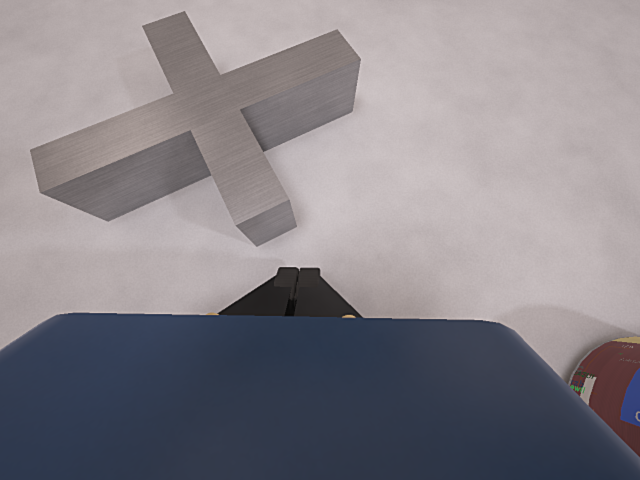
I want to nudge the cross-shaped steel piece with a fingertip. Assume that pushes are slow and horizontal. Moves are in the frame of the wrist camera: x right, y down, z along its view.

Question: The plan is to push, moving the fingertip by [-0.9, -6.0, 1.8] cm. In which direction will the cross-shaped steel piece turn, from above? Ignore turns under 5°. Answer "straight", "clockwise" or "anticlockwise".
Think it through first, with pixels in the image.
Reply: The push goes from [299, 279] to [285, 161].
In the image, it goes mostly up.
The center of mass is at [220, 127]. Projected to the push's height, it's at [224, 134].
The push's line passes right of the center of mass.
Pushing up, right of the center of mass, turns it counterclockwise.
Answer: anticlockwise

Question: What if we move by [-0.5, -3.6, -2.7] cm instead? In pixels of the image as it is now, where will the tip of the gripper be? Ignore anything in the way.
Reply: [279, 188]
